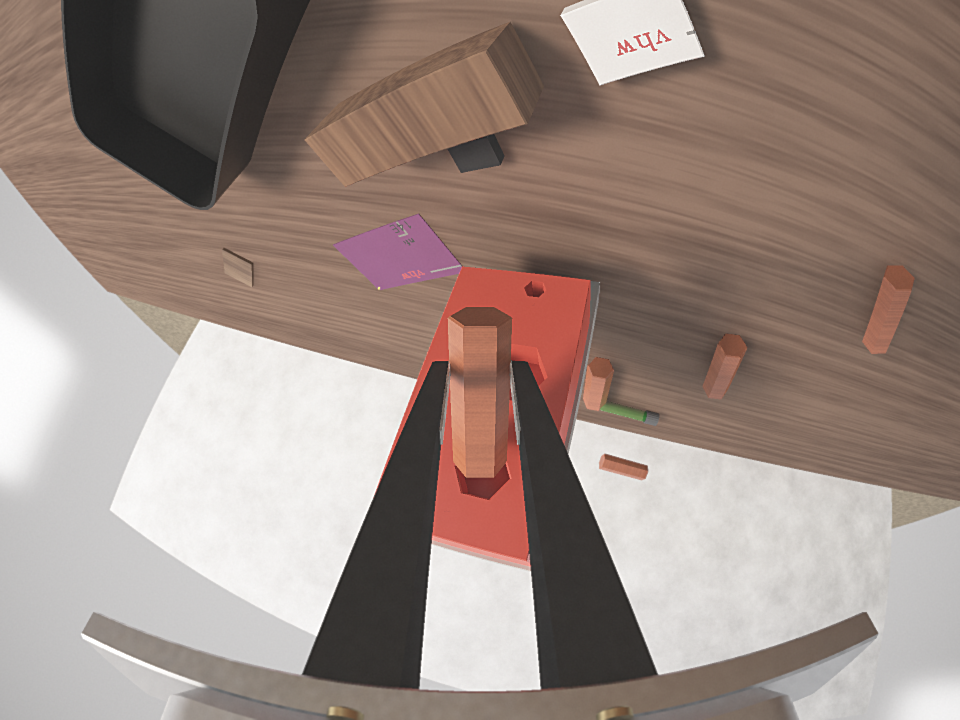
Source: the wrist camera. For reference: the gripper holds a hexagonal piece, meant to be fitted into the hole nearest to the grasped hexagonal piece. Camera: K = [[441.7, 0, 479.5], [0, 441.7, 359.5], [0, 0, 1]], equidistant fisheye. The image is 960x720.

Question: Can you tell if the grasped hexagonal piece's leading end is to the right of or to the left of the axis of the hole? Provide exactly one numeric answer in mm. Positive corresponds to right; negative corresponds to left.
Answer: 0.4

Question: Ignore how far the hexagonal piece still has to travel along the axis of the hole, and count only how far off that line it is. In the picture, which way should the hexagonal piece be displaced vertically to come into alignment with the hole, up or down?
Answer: Down

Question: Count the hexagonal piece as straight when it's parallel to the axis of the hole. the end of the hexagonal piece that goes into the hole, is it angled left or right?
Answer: left

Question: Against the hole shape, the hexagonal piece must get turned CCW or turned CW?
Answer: CW

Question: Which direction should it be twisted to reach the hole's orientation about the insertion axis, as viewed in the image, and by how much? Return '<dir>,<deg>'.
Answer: clockwise,19.6

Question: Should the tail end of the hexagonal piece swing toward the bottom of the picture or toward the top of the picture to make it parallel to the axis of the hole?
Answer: down

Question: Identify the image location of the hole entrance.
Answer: [482, 472]

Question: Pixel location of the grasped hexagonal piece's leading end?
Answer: [479, 463]

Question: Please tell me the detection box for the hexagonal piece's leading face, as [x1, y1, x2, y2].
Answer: [456, 450, 503, 477]

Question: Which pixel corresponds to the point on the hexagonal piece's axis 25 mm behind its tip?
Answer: [479, 410]

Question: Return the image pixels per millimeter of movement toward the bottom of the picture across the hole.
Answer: 2.4

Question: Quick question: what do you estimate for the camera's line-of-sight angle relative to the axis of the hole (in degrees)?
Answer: 19.2

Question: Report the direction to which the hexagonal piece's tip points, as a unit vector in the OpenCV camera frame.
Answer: [0.00, 0.89, 0.45]

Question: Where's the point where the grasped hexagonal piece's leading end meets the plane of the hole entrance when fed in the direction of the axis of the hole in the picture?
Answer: [483, 468]

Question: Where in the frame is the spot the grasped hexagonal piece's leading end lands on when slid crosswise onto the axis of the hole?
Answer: [478, 466]
